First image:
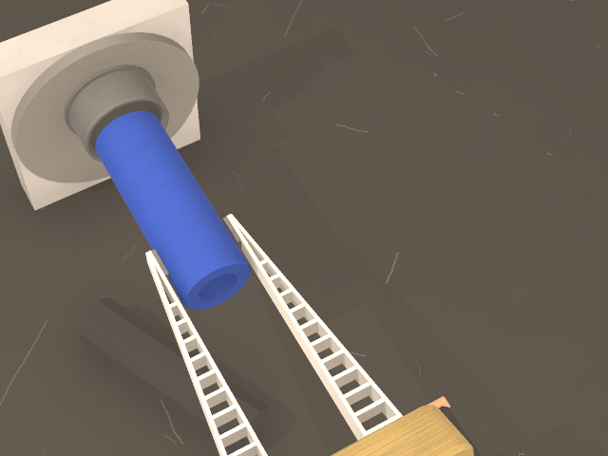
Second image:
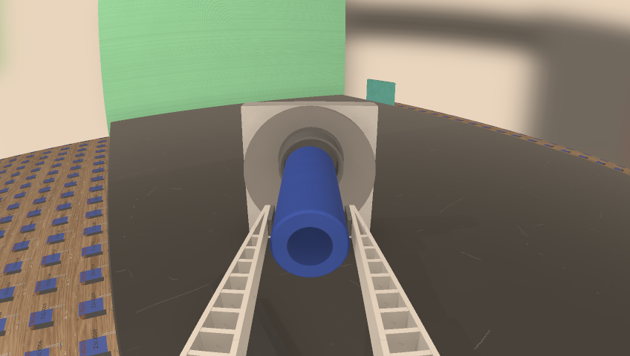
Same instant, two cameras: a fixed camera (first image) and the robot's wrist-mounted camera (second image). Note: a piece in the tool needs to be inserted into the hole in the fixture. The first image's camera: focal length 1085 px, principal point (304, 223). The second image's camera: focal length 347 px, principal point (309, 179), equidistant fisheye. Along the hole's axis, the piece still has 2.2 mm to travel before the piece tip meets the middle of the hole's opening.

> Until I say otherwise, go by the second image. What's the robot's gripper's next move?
It's lined up and straight, so guide it straight in.
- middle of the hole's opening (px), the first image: (127, 131)
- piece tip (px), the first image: (127, 136)
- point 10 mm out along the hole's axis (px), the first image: (136, 145)
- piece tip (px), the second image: (309, 170)
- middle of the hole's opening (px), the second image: (311, 168)
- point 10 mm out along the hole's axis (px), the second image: (311, 173)
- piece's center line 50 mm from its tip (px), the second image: (309, 200)
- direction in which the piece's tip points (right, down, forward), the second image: [0.00, -0.36, 0.93]
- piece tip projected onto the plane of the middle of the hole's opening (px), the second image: (309, 169)
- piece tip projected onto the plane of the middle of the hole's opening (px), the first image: (126, 133)
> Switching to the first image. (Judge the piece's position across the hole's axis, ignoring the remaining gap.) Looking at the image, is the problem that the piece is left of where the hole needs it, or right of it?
It's left of it.
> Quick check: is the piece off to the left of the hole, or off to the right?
It's off to the left.
